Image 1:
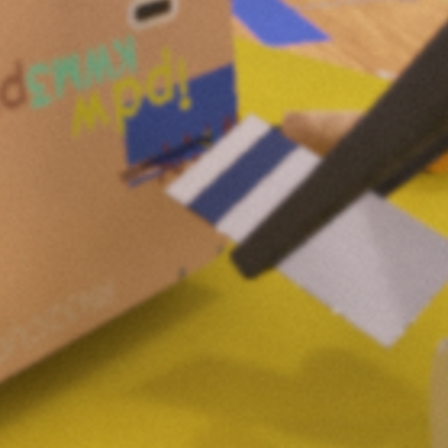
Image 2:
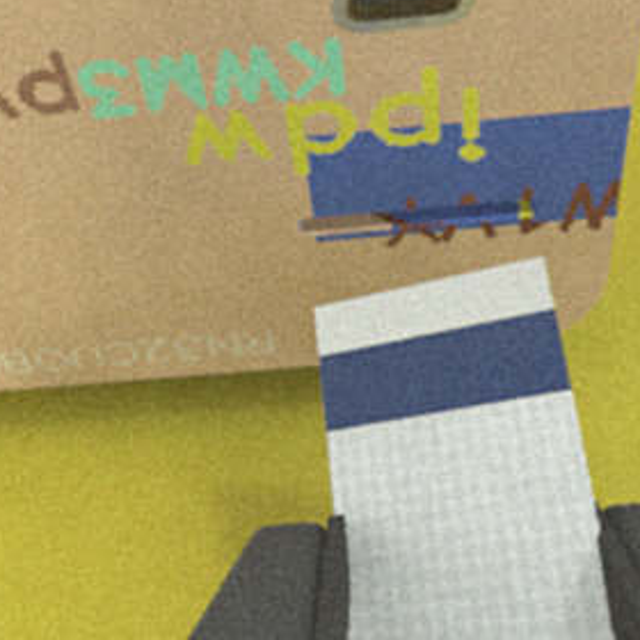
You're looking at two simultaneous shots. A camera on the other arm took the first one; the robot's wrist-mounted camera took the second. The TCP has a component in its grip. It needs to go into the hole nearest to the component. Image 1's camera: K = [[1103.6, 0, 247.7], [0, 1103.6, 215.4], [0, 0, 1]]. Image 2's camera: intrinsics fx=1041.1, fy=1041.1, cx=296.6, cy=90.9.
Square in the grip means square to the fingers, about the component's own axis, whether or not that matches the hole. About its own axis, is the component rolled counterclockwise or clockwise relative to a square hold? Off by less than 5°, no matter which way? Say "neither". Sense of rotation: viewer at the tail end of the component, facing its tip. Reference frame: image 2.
Counterclockwise
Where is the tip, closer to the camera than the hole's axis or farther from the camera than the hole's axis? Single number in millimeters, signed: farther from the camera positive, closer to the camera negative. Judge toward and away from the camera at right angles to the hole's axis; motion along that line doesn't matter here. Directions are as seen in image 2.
-2.5
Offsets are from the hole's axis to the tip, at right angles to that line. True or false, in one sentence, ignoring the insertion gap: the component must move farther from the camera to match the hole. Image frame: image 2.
True, it must move farther from the camera.
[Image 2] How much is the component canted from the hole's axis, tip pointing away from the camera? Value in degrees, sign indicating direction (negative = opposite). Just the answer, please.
-21
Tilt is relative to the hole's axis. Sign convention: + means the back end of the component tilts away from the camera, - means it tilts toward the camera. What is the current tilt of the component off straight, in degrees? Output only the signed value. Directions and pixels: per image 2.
+21
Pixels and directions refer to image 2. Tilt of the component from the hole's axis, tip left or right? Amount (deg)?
Left, 1°
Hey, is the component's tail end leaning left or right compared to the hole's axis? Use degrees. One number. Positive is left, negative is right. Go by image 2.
-1
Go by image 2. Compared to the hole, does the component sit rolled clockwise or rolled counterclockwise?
Counterclockwise
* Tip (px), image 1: x=209, y=153
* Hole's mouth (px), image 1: x=168, y=157
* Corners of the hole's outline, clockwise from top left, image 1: x=121, y=173, x=210, y=133, x=211, y=143, x=122, y=184
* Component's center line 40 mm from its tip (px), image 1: x=423, y=295
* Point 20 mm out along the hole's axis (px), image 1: x=265, y=182
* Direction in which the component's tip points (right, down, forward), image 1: [-0.76, -0.51, 0.40]
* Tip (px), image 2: x=425, y=284
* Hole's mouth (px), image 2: x=415, y=218
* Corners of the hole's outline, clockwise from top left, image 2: x=298, y=221, x=532, y=200, x=532, y=214, x=300, y=234
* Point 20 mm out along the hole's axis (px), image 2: x=442, y=424
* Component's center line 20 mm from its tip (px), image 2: x=464, y=556
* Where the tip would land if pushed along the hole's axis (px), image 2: x=413, y=199
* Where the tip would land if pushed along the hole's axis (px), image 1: x=166, y=143
